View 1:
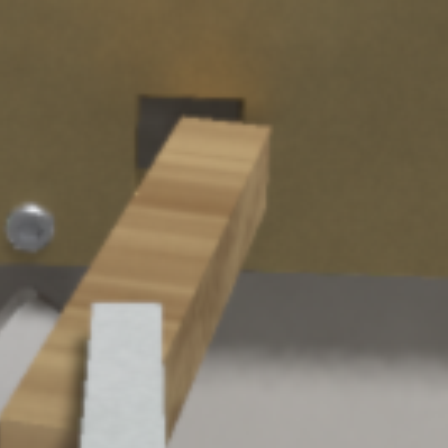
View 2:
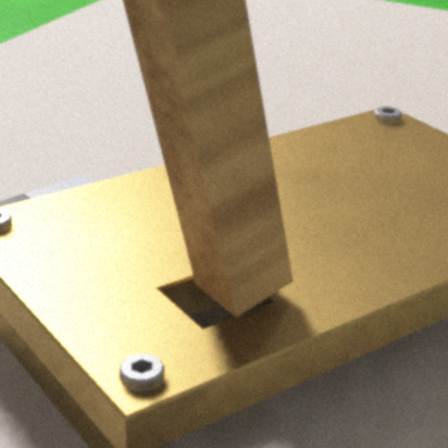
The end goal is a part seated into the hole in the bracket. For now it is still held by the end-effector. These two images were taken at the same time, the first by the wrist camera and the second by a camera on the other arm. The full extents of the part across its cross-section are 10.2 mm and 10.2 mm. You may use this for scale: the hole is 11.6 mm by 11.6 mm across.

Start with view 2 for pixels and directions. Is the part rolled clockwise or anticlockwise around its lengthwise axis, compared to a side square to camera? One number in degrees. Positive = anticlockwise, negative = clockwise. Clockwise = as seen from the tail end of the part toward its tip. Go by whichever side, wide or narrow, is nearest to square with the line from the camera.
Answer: +29

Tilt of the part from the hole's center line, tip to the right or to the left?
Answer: right

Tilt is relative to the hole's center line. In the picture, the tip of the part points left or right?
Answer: right

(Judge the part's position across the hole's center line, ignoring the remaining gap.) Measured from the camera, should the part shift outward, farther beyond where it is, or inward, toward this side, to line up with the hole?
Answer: Inward

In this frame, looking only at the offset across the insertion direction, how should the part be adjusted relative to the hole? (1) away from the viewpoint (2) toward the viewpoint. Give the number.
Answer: 2

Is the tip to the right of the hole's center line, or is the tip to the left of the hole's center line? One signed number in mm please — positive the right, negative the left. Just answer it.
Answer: +4.1

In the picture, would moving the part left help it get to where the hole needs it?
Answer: Yes

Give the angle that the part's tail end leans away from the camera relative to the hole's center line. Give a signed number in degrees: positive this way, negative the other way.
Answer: -8

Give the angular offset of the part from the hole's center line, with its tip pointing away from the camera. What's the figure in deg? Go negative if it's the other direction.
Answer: +8

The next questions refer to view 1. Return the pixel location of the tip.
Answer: [224, 163]

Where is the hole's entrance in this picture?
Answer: [188, 147]

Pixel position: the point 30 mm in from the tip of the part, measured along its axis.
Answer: [165, 279]

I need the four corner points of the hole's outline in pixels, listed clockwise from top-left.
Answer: [139, 97], [242, 101], [236, 194], [136, 191]

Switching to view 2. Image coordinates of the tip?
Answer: [243, 282]

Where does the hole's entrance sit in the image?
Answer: [214, 294]

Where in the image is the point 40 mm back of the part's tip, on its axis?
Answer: [188, 24]

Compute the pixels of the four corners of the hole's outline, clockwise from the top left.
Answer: [158, 288], [225, 265], [271, 301], [203, 327]

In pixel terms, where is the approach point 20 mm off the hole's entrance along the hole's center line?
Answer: [217, 167]

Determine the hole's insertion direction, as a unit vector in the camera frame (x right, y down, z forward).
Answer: [-0.05, 0.86, 0.51]

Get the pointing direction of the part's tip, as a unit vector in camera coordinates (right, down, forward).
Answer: [0.14, 0.77, 0.62]

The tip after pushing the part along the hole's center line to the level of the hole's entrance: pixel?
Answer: [243, 290]

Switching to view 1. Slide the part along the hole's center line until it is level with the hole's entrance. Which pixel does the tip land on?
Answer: [223, 158]
